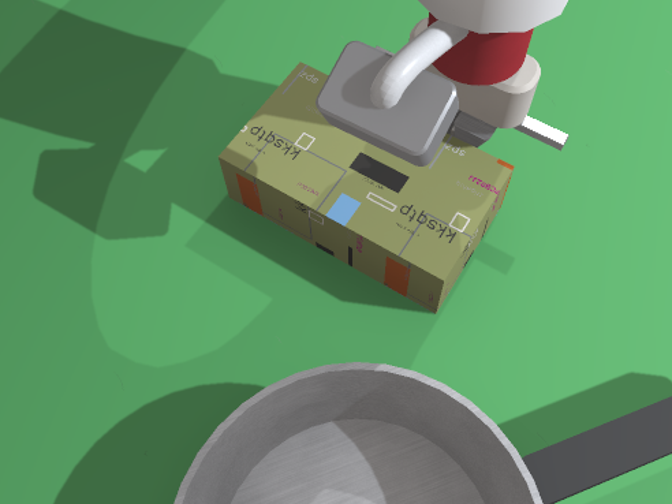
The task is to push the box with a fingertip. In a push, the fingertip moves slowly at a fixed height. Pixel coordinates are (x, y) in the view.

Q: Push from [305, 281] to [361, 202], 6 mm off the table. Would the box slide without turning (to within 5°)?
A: Yes.
